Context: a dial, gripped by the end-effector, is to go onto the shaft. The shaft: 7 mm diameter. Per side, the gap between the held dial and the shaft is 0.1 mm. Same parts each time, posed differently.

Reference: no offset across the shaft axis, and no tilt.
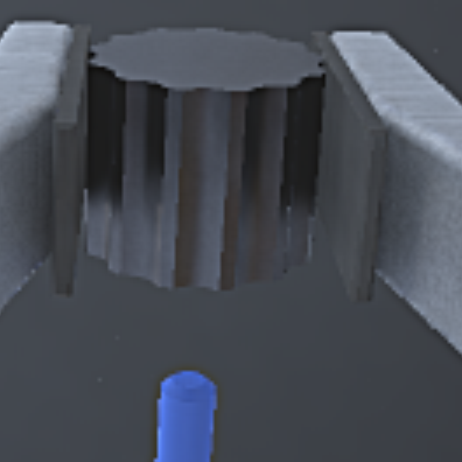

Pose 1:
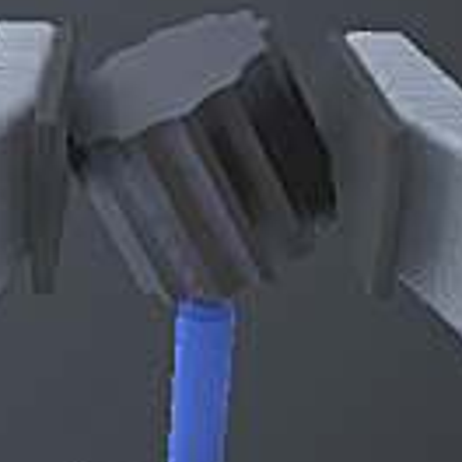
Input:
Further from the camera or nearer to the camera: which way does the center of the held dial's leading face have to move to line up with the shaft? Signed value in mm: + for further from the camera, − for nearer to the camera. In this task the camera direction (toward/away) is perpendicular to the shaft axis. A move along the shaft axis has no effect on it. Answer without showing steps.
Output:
-1.3
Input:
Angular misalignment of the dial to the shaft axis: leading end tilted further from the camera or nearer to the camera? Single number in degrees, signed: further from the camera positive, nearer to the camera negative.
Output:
9
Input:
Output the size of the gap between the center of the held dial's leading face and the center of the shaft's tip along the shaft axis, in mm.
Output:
9.1

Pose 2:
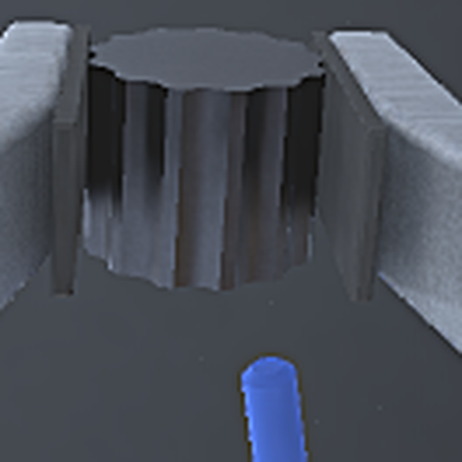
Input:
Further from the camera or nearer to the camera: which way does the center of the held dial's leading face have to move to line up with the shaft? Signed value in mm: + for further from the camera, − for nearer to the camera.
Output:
3.7
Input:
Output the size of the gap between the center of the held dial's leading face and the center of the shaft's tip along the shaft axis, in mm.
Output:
21.1

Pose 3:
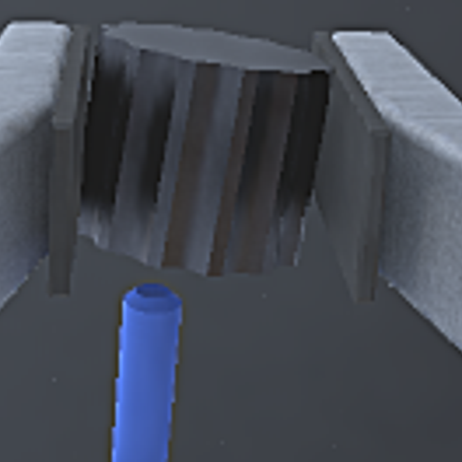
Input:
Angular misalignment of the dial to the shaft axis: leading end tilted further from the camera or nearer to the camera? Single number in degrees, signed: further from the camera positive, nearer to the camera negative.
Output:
-5
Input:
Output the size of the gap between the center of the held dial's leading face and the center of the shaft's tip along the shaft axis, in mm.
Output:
7.5

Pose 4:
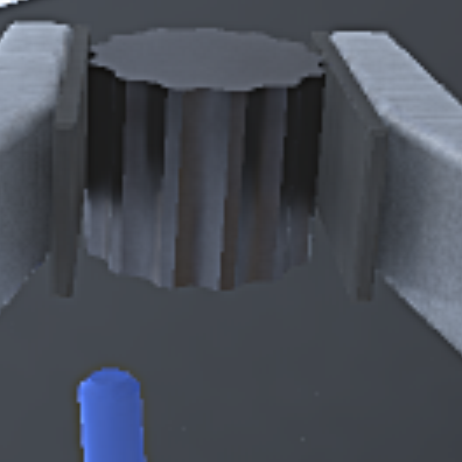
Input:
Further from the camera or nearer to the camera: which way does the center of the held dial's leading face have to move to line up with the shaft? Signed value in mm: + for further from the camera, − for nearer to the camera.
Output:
-12.3
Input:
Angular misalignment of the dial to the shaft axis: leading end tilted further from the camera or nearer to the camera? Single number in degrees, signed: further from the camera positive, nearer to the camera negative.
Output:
6
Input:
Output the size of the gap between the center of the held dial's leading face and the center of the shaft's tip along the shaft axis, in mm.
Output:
11.9

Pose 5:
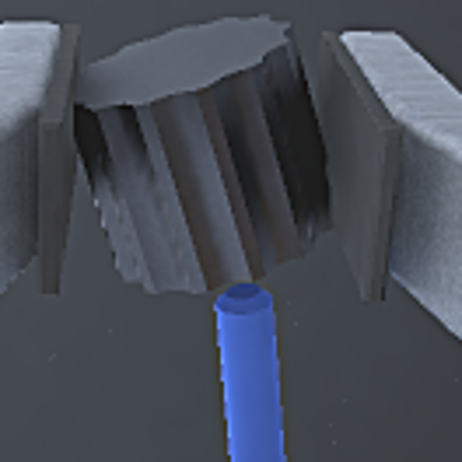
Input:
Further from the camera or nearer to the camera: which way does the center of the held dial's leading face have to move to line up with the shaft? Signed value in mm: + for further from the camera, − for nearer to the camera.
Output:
-1.3
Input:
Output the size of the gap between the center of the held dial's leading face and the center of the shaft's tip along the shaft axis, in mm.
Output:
7.1

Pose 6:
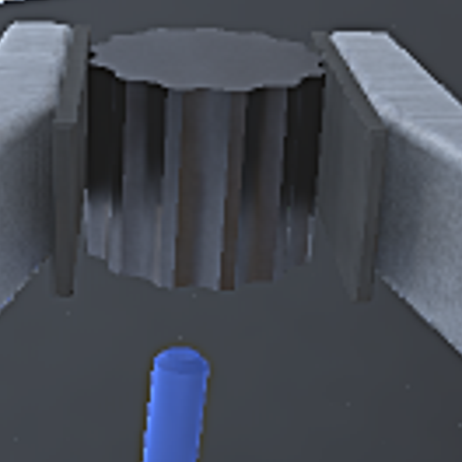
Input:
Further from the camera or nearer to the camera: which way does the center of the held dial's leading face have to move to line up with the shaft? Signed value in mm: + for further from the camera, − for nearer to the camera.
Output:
4.5
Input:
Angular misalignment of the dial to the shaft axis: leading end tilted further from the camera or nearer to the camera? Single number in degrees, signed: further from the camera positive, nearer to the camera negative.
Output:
7
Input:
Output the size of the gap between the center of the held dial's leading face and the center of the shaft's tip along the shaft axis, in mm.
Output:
16.8

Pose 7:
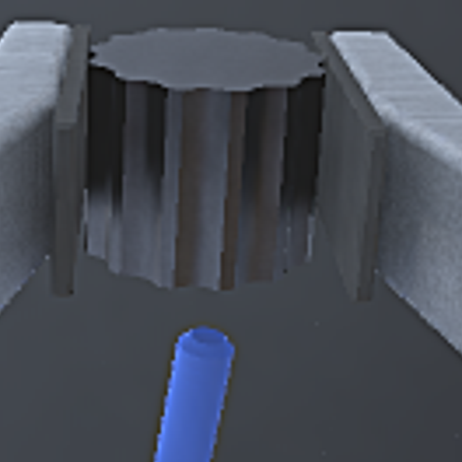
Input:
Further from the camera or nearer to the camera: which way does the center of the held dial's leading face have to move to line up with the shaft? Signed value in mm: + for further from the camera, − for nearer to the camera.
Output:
-1.1
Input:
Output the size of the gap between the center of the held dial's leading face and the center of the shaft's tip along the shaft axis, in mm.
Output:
12.1
